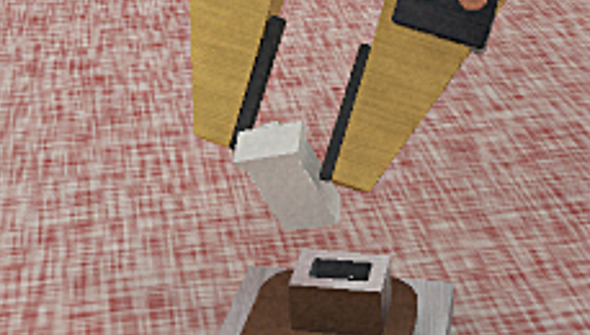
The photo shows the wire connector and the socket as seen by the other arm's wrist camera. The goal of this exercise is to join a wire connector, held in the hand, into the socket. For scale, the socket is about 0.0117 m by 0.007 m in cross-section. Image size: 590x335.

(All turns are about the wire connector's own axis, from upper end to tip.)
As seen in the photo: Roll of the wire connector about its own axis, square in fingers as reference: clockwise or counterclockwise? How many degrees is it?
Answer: 13.9° counterclockwise
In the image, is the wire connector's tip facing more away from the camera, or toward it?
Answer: Away
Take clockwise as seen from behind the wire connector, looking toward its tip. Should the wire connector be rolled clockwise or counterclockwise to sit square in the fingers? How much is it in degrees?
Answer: 13.9° clockwise
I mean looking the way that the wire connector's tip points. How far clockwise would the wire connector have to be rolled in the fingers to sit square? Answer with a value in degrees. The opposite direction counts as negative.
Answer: 13.9
